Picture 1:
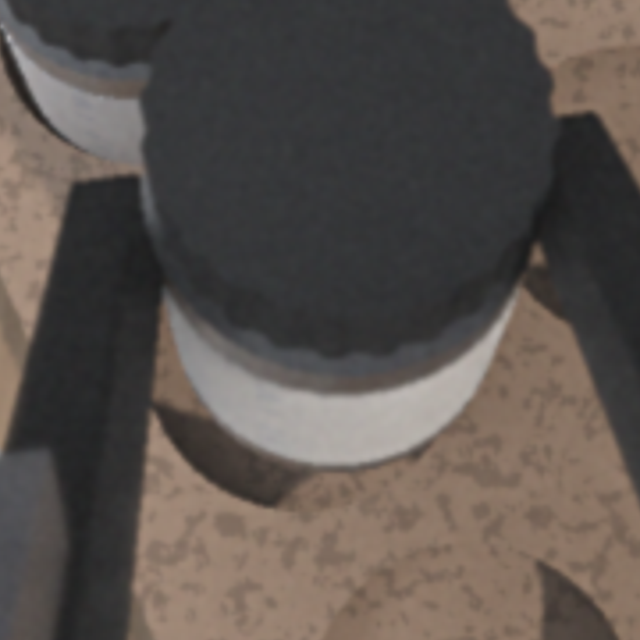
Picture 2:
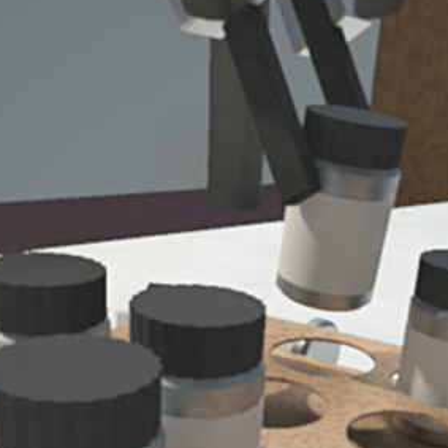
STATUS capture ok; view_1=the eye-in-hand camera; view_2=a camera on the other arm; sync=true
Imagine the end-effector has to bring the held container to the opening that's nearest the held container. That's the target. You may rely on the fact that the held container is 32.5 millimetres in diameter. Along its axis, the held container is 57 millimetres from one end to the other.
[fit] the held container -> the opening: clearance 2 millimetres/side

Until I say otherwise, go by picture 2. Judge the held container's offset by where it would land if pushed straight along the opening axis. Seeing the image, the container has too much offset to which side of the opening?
The left
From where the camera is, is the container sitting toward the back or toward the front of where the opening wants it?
front
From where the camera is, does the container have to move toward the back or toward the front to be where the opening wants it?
back
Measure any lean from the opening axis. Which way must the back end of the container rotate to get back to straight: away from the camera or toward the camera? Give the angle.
Away from the camera, 3°
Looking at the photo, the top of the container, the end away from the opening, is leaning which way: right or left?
right
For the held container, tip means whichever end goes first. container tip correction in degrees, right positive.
4
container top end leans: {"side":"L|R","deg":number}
{"side":"R","deg":4}
